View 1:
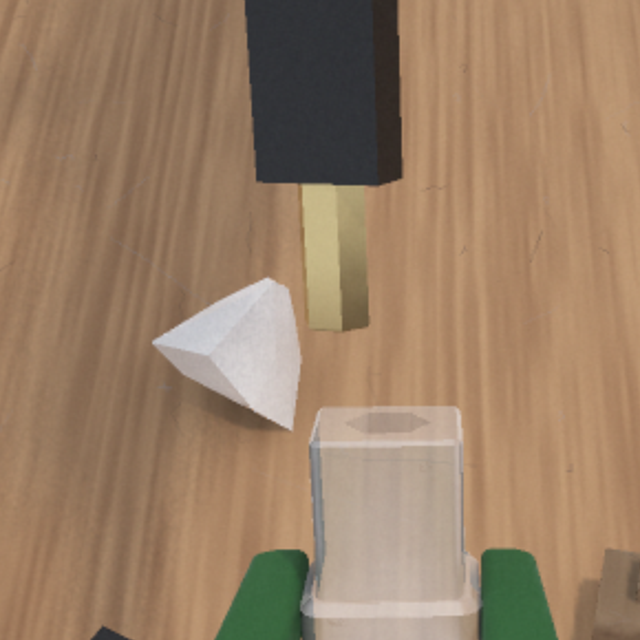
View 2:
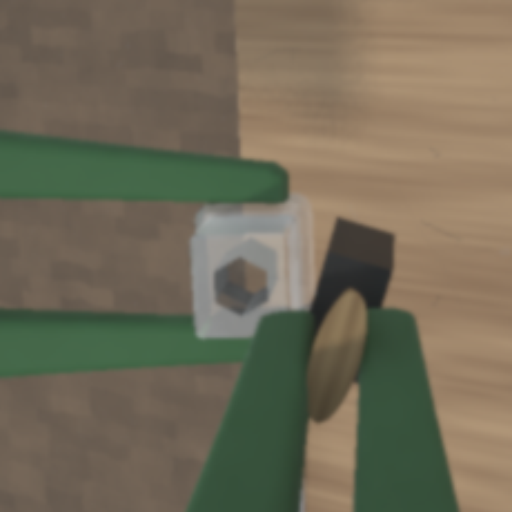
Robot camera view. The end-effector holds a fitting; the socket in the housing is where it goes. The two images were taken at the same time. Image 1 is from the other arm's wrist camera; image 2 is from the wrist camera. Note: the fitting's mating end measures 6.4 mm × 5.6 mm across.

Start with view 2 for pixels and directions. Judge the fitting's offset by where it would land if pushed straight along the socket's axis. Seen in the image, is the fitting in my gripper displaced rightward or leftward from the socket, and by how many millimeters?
Rightward, 14 mm
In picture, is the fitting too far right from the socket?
Yes
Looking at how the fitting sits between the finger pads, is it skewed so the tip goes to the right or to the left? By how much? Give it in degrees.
0°
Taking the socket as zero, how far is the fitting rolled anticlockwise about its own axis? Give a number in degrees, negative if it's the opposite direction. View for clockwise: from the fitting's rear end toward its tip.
-18
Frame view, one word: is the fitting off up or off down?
up
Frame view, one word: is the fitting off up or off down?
up
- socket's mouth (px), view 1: (387, 422)
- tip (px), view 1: (337, 325)
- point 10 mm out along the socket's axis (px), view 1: (383, 305)
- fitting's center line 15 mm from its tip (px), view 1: (329, 158)
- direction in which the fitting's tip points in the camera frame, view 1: [0.00, 0.92, 0.38]
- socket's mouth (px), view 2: (240, 286)
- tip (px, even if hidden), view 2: (355, 252)
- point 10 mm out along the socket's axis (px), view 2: (230, 305)
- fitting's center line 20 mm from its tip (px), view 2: (348, 289)
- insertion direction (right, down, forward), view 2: [-0.03, -0.24, 0.97]
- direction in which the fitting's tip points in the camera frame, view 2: [-0.03, -0.24, 0.97]
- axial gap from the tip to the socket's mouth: 6 mm
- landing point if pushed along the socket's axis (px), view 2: (356, 244)
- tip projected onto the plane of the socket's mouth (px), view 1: (339, 383)
